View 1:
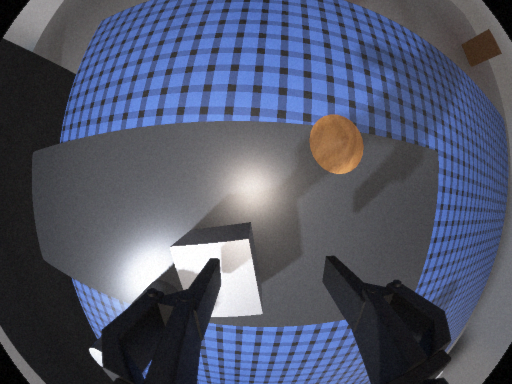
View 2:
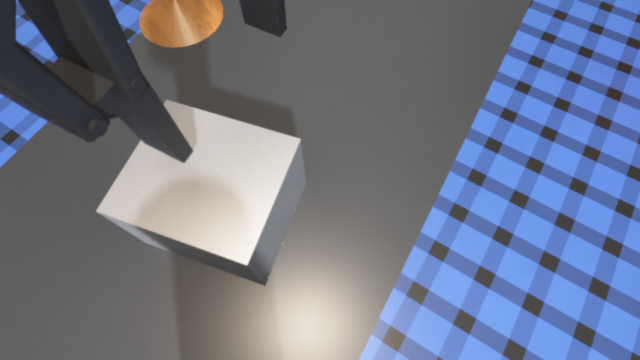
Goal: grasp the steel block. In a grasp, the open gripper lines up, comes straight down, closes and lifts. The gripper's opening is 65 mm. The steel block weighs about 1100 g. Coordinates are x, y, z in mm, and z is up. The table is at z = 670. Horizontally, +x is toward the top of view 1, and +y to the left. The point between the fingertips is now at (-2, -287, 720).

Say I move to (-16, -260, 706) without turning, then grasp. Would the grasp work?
No.

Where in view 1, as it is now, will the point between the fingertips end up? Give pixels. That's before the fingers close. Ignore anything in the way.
(233, 279)

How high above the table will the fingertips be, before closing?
36 mm

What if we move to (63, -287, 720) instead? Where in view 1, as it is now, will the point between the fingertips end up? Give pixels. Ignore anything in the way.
(275, 163)

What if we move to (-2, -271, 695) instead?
(249, 256)
